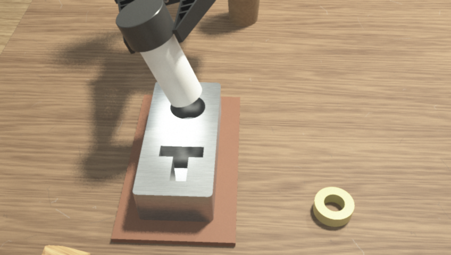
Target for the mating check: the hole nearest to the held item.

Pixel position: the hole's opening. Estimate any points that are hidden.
(187, 106)
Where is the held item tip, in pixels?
(185, 94)
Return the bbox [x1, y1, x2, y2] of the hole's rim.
[170, 94, 205, 119]
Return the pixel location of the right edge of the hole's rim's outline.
(205, 105)
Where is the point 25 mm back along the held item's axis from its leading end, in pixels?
(173, 72)
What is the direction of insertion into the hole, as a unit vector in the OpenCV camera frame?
[0.01, 0.69, 0.72]
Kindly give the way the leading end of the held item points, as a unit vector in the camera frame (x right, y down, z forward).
[0.34, 0.67, 0.66]
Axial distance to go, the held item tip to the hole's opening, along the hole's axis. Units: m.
0.0121 m
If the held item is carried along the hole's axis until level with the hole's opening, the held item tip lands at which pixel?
(186, 105)
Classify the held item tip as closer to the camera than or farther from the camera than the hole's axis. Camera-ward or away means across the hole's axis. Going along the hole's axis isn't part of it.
farther
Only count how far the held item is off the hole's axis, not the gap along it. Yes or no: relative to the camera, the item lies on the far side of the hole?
Yes
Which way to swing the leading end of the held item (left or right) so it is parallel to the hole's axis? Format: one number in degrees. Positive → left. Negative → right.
+19.1
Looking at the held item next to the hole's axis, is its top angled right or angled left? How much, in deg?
19.1° left
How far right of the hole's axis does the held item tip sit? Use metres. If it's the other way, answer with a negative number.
-0.0009
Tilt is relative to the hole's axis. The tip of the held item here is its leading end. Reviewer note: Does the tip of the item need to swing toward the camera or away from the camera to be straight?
The tip needs to swing 3.7° away from the camera.
